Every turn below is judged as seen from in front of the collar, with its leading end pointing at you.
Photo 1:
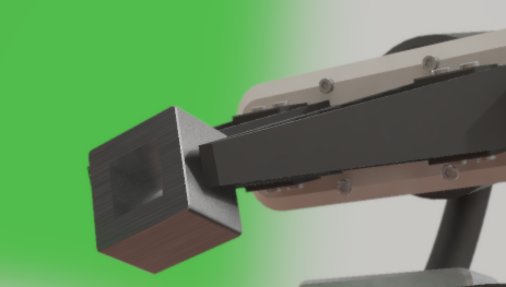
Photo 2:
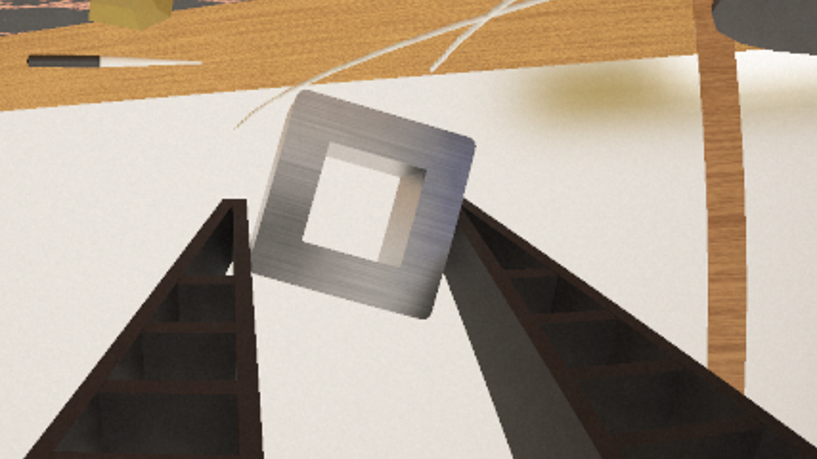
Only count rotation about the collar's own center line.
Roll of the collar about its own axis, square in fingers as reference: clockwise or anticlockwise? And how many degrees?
16° anticlockwise
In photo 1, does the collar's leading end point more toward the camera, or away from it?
toward
